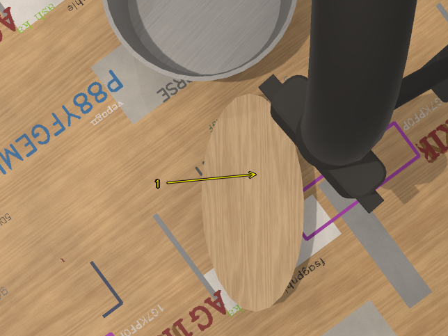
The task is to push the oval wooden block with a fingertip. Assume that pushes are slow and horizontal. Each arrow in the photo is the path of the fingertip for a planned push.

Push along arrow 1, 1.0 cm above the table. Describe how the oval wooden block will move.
It slides, and turns clockwise by about 25° (seen from above).
